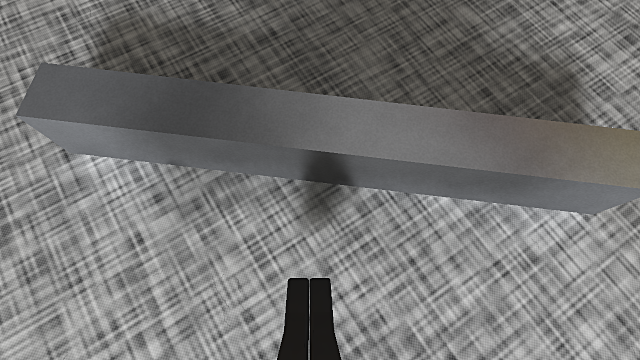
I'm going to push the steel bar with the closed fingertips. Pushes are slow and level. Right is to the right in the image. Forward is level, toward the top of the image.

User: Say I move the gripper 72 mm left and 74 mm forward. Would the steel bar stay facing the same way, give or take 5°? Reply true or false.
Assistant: false
